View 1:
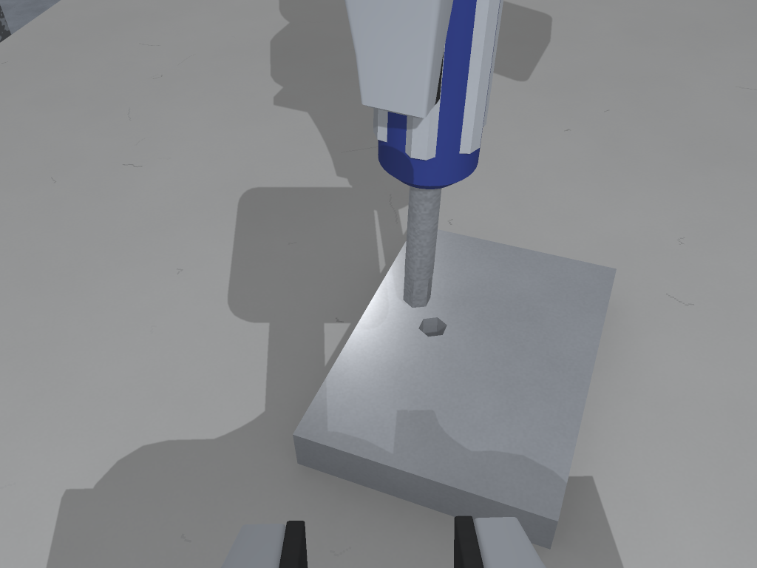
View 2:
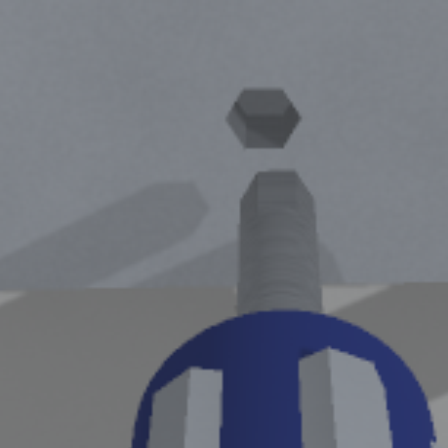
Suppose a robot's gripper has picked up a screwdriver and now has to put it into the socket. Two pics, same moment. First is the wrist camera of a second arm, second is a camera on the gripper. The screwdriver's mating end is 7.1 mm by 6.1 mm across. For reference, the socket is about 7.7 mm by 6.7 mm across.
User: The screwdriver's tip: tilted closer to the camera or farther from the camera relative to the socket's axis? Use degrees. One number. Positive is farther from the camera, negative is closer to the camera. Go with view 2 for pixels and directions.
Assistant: 3
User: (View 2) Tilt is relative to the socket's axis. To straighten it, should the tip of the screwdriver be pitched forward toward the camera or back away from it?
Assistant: The tip should be pitched forward toward the camera.
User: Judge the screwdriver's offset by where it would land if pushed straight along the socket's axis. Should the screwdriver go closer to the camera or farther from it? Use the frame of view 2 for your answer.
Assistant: Closer
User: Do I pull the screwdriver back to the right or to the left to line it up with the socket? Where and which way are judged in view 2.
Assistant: left
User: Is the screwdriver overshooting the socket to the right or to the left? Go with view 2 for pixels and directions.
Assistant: right
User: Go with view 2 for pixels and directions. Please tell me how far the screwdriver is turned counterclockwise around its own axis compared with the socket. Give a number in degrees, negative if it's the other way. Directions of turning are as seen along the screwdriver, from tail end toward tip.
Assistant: 0
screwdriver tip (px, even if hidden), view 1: (416, 299)
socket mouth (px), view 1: (432, 326)
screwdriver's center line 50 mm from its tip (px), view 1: (430, 129)
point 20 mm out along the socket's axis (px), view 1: (435, 269)
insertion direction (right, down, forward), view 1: [0.02, 0.74, 0.67]
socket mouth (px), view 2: (263, 118)
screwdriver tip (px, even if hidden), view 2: (277, 198)
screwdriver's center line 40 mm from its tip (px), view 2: (282, 419)
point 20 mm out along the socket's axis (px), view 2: (260, 209)
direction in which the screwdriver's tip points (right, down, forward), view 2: [-0.01, -0.30, 0.95]
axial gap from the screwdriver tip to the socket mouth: 0.96 cm
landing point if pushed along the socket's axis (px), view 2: (277, 155)
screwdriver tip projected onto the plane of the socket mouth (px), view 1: (416, 326)
